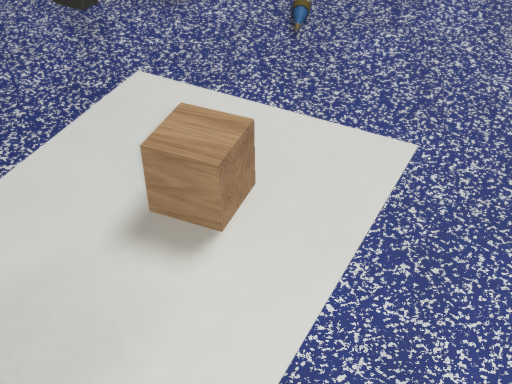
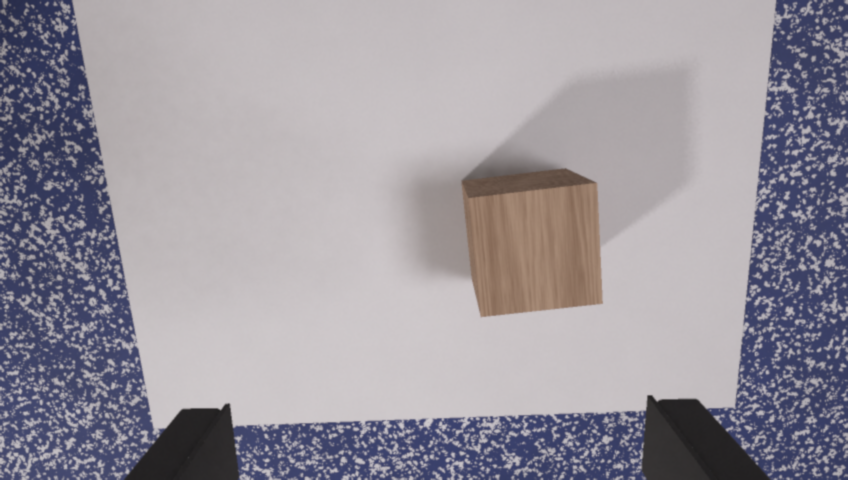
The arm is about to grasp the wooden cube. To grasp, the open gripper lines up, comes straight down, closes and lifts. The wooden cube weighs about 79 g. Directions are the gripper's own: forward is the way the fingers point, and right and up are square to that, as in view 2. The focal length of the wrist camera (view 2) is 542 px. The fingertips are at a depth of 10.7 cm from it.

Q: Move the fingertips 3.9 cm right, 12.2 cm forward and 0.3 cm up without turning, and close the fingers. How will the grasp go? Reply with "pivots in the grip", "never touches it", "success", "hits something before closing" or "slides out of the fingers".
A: success

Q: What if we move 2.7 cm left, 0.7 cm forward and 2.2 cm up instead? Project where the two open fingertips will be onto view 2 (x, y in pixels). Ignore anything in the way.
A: [105, 324] and [504, 315]

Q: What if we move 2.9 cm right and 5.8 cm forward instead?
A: [396, 323] and [666, 317]

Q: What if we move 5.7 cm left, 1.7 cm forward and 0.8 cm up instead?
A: [8, 369] and [361, 362]
